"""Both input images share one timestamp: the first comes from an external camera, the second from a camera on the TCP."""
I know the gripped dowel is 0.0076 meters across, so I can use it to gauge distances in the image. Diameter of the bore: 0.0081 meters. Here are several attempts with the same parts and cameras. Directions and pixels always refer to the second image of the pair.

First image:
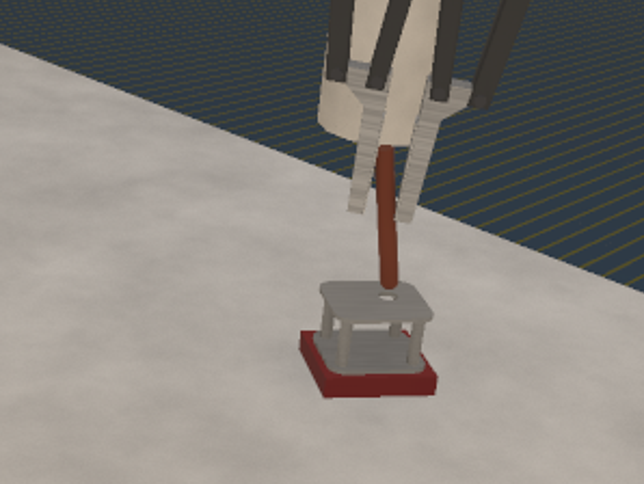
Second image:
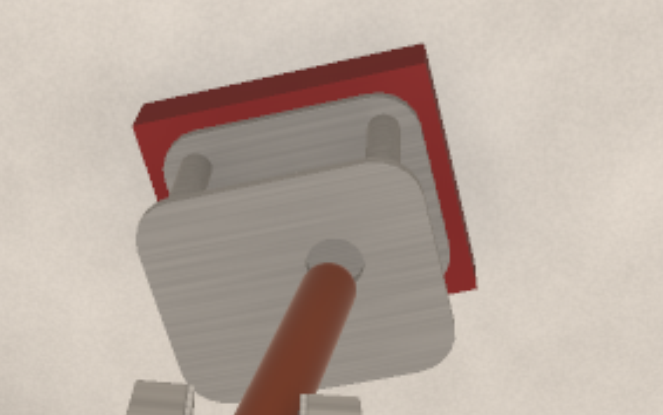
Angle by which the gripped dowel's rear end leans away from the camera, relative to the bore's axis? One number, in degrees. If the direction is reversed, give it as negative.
0

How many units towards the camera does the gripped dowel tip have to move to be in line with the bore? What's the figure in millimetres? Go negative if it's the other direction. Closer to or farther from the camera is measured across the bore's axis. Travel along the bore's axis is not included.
0.1

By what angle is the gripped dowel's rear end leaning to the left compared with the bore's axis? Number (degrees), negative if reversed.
10

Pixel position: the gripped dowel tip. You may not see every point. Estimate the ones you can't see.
(334, 277)

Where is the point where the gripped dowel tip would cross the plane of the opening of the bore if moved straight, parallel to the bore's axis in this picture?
(335, 265)

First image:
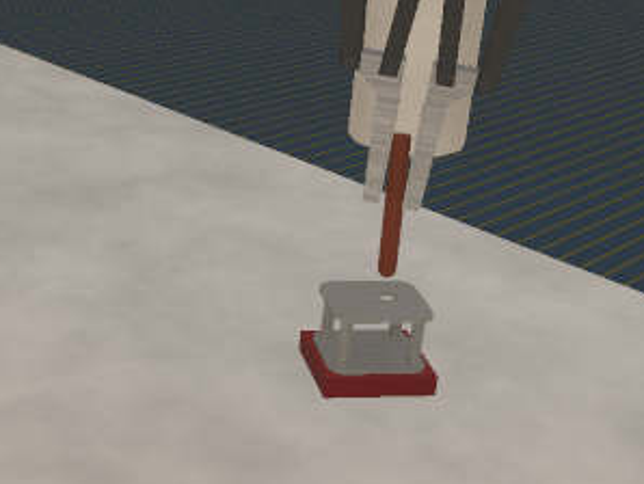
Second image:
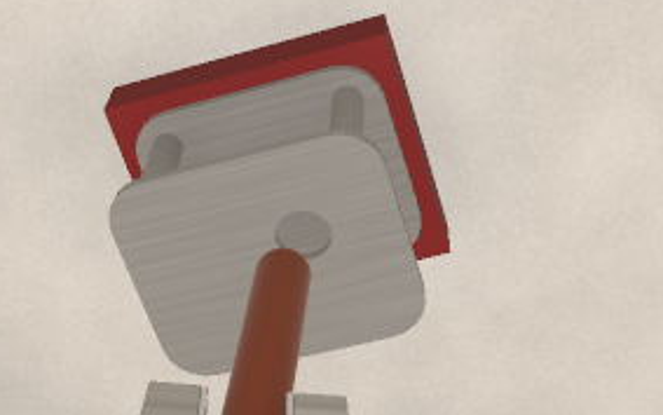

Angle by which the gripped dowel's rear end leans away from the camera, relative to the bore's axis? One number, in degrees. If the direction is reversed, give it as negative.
1

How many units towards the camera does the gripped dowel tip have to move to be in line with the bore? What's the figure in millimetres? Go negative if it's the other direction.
-0.6

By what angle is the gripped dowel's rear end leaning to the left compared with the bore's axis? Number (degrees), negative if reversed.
2

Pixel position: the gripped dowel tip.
(285, 260)

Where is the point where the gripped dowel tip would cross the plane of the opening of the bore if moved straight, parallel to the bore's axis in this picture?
(289, 230)

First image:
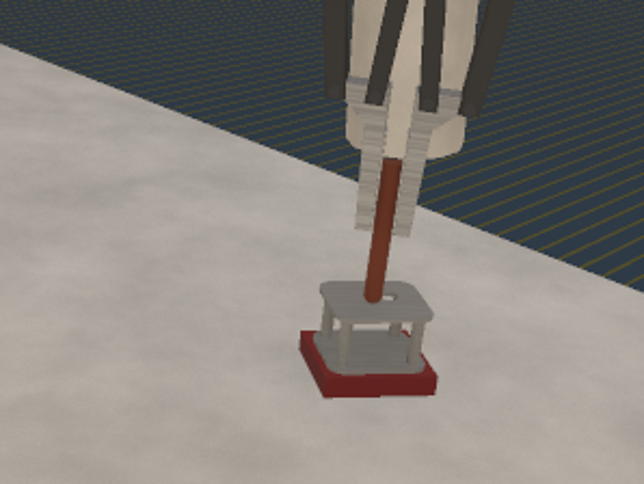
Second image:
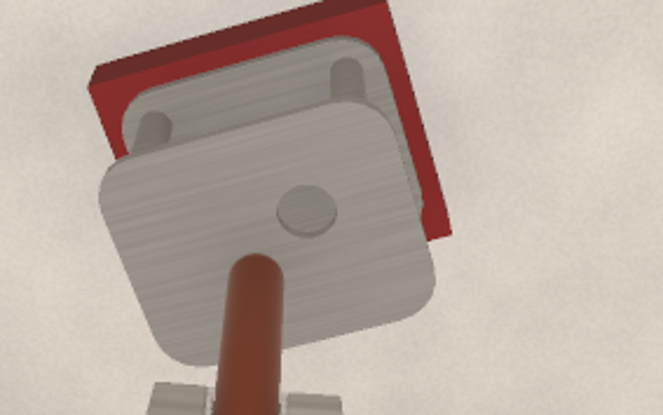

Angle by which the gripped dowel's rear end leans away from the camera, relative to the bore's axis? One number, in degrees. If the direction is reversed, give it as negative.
0

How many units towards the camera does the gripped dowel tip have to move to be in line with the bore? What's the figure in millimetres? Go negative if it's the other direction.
8.8

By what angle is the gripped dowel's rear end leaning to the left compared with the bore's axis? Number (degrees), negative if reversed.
0

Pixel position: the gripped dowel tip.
(257, 267)

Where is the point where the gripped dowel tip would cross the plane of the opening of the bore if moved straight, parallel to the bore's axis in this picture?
(257, 266)

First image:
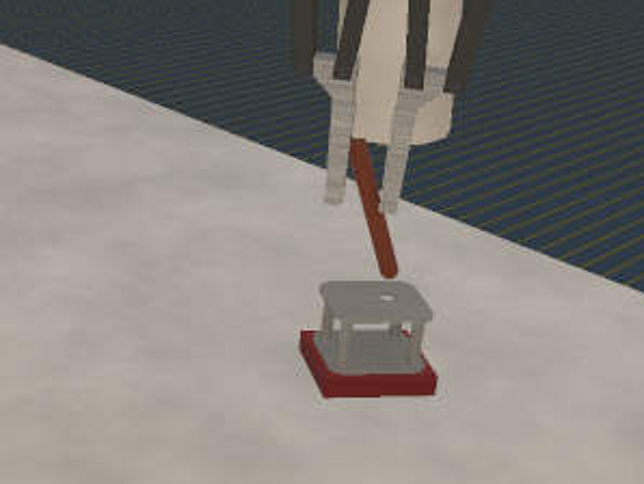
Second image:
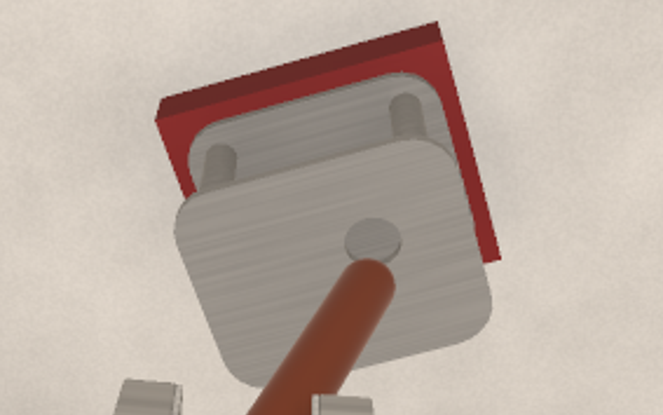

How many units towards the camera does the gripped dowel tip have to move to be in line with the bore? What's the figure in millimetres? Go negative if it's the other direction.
0.0

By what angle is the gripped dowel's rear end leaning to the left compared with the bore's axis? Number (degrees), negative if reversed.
21

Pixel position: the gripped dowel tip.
(375, 272)

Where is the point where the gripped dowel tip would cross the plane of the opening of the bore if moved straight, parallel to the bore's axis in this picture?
(373, 242)

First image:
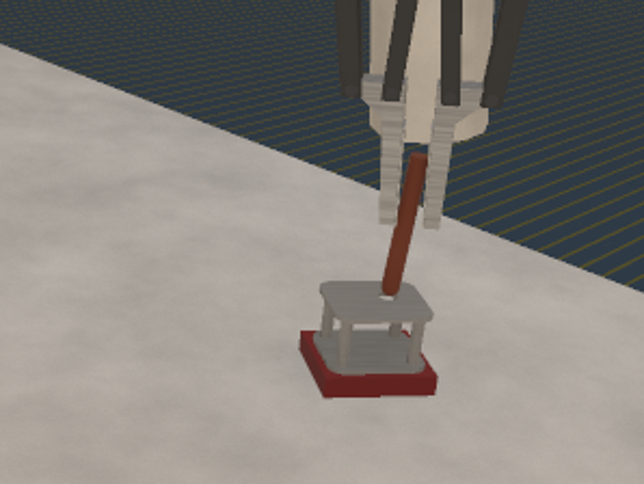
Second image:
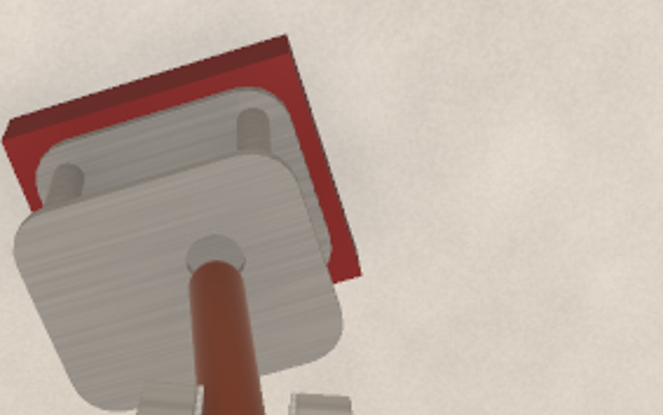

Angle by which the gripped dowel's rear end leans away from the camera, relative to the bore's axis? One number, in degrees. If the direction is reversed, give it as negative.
-1

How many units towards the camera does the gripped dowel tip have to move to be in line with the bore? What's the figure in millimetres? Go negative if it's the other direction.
1.6

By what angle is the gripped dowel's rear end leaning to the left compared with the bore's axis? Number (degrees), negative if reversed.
-4

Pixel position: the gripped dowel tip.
(215, 274)

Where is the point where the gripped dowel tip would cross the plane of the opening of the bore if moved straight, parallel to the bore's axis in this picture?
(215, 270)

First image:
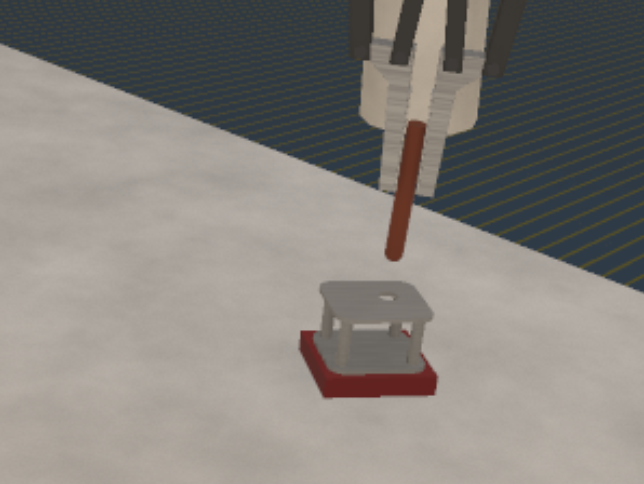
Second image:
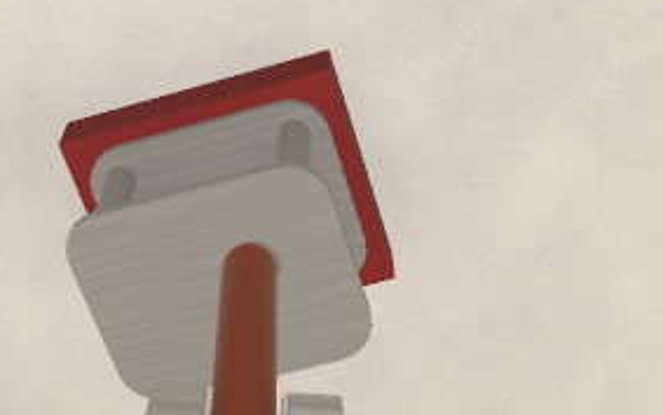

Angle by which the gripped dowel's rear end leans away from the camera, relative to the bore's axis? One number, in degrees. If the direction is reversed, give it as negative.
3

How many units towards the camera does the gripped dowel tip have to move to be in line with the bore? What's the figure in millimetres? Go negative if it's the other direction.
-8.5

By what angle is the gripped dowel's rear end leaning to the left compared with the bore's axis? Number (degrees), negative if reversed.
-1

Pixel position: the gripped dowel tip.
(250, 255)

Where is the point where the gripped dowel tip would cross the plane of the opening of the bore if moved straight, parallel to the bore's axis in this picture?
(253, 213)
